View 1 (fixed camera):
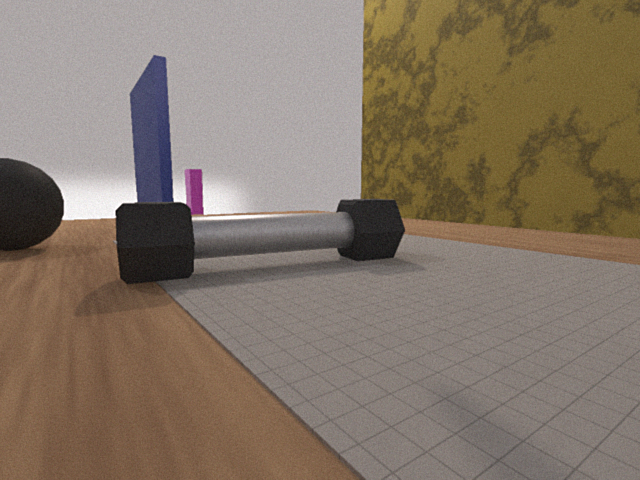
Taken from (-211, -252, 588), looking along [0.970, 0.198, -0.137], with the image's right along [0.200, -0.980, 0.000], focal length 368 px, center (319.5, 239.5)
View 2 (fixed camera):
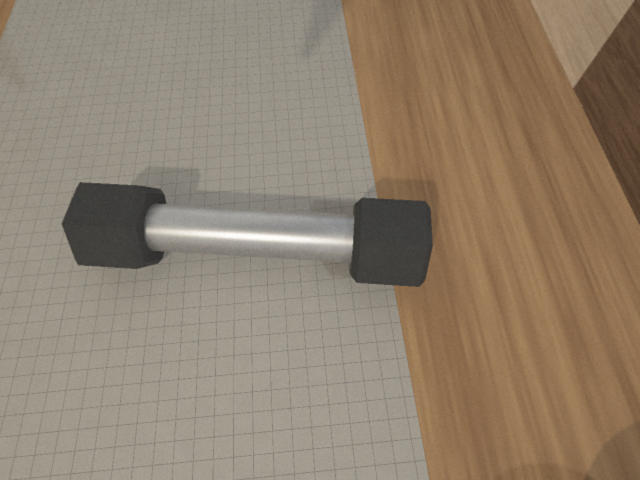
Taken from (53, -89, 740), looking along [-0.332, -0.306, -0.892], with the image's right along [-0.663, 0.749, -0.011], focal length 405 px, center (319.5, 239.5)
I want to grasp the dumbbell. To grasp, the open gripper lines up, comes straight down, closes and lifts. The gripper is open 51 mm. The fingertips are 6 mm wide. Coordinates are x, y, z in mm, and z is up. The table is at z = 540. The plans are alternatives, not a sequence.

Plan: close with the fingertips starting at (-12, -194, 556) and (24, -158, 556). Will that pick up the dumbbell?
Yes

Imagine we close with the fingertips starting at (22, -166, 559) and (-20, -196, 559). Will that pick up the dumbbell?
Yes

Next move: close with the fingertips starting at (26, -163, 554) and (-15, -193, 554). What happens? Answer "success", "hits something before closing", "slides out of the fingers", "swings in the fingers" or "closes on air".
success

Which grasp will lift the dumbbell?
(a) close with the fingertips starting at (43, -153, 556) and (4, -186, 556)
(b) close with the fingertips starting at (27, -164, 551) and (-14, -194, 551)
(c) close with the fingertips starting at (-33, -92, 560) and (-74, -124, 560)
(b)

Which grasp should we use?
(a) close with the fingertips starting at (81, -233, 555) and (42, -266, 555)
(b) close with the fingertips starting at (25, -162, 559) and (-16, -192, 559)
(b)

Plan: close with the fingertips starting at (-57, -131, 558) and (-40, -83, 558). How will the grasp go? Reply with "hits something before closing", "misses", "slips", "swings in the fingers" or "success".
hits something before closing

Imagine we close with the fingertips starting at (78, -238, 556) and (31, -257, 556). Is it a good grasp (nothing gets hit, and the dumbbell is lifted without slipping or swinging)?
No.

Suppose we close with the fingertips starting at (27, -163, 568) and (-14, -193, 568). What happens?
It slips out of the fingers as they lift.
